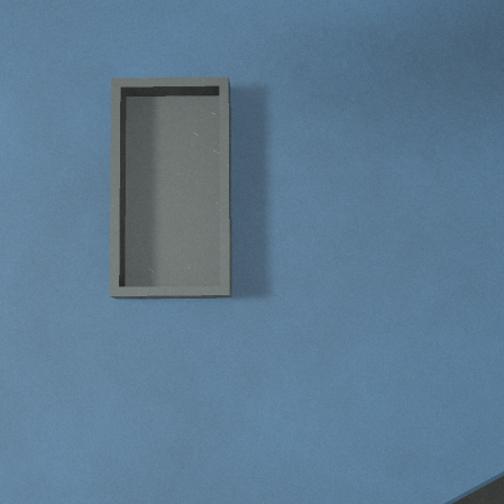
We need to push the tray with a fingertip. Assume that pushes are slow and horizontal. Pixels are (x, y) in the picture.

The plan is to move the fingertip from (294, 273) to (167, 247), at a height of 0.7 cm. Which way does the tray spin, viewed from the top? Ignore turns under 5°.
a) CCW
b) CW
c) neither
b
